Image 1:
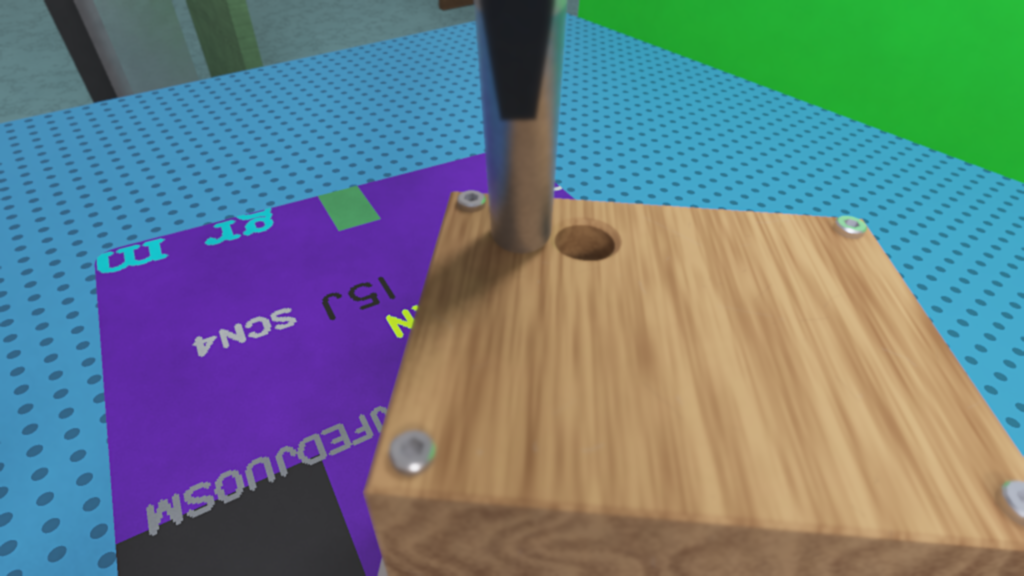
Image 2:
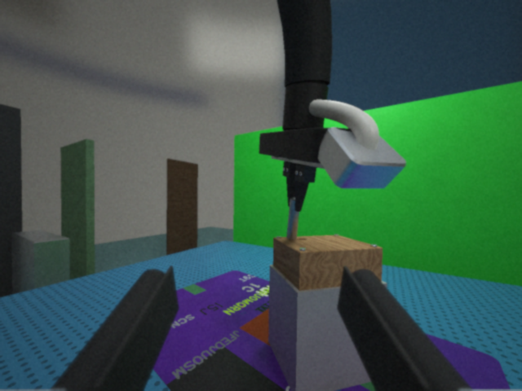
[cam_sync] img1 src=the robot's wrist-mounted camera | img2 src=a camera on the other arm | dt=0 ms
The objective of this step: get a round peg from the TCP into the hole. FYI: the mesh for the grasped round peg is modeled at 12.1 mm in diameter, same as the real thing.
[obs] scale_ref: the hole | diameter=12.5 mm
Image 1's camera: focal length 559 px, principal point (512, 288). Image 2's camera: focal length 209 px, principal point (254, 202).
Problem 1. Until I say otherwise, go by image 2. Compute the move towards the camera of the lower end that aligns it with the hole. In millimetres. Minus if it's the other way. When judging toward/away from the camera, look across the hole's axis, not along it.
-6.9

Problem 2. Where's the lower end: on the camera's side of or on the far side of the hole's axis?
camera's side

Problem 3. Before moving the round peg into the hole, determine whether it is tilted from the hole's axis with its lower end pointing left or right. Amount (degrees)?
4.7 deg left

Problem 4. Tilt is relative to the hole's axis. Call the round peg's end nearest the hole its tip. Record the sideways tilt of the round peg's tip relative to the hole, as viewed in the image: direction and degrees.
Left, 4.7°

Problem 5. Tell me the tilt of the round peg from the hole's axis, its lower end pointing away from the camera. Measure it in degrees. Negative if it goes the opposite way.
13.6

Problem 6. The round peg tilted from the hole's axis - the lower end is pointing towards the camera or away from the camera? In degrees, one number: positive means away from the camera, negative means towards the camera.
13.6

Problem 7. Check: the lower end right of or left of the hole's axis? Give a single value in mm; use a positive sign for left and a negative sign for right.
11.2

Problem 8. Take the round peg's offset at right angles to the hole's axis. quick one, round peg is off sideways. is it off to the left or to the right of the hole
to the left
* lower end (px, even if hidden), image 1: (521, 232)
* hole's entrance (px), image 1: (585, 238)
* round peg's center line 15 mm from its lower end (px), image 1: (521, 178)
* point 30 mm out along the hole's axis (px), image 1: (606, 95)
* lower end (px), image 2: (291, 238)
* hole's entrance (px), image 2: (300, 238)
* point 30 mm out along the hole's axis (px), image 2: (301, 214)
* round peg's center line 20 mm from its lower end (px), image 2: (293, 222)
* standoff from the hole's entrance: 1.4 mm
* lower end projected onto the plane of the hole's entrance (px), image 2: (291, 239)
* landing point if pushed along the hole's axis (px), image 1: (520, 237)
